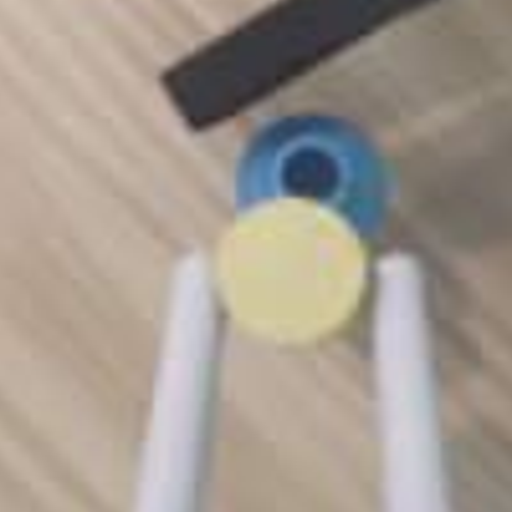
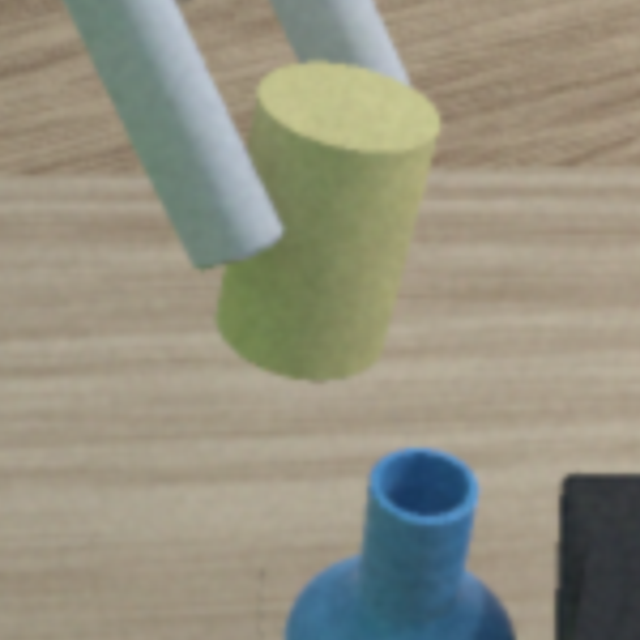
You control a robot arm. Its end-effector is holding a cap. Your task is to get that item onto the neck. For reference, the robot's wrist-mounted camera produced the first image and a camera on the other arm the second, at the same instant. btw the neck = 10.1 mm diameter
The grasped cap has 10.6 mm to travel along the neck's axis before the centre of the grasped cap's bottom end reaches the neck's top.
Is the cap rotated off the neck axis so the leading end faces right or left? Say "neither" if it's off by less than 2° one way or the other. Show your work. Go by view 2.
Leading end at (299, 330)
20 mm back along its center line: (342, 136)
If it were straight, that would be at (315, 141)
The difference has a component of 26.3 px right
At about 12.05 px/mm, that's 26.3 / 12.05 = 2.2 mm
Its top leans asin(2.2 / 20) = 6° that way, so its leading end points left
=> Left
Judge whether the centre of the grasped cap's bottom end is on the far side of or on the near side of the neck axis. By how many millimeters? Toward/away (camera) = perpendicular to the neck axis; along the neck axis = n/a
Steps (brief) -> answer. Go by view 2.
Leading end at (299, 330), neck at (424, 483)
Gap along the axis ≈ 10.6 mm
Pushed straight on, it lands at (293, 419)
Its miss has a component of 49.9 px to the far side
Scale that way ≈ 7.32 px/mm
Offset = 49.9 / 7.32 = 6.8 mm
=> Far side, 6.8 mm
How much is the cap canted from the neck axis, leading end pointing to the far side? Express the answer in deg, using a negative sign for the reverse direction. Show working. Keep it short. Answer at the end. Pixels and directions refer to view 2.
Leading end at (299, 330)
20 mm back along its center line: (342, 136)
If it were straight, that would be at (315, 141)
The difference has a component of 9.8 px to the far side
At about 6.37 px/mm, that's 9.8 / 6.37 = 1.5 mm
Its top leans asin(1.5 / 20) = 4° that way, so its leading end points to the near side
=> -4
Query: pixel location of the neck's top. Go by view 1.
(310, 174)
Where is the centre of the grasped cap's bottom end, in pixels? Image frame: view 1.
(317, 280)
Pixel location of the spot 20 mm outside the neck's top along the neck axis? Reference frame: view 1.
(309, 159)
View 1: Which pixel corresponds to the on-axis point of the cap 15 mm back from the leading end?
(300, 274)
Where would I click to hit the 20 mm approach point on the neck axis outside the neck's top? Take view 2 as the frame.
(449, 309)
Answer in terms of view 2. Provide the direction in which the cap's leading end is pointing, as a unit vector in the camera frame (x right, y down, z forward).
[-0.23, 0.81, 0.55]
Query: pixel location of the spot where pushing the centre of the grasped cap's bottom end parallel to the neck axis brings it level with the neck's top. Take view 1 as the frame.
(317, 280)
